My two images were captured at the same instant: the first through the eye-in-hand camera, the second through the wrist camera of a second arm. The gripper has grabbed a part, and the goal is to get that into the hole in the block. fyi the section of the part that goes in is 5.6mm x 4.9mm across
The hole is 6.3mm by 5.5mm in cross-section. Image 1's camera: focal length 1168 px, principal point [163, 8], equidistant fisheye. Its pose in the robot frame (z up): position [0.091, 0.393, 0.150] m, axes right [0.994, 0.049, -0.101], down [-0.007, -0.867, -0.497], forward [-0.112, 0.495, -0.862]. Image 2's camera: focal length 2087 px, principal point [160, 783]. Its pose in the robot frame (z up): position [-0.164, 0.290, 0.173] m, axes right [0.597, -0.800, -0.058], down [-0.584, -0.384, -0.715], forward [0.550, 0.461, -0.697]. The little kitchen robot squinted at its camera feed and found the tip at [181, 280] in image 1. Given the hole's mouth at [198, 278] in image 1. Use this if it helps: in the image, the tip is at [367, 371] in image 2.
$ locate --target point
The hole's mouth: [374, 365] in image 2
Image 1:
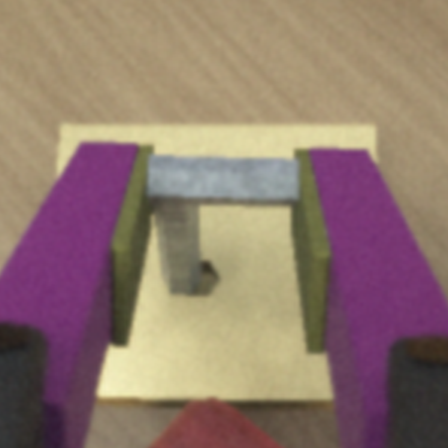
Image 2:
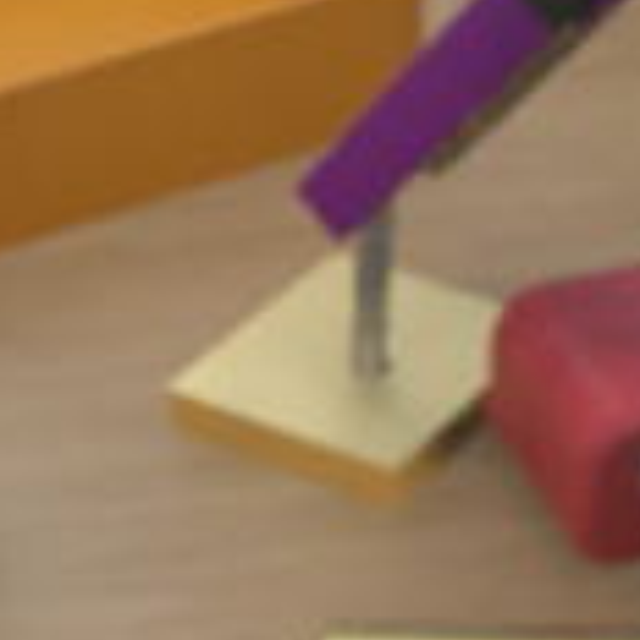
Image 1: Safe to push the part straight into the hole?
No. Tilt the part's rear end 4° to the left, pivoting on its tip. Shift the part 2 mm to the right. Then push it straight in.
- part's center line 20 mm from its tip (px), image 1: [178, 235]
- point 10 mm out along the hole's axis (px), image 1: [193, 257]
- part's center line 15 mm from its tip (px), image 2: [371, 285]
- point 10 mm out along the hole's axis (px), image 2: [375, 310]
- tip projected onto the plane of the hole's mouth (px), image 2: [367, 373]
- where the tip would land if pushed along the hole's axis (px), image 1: [181, 280]
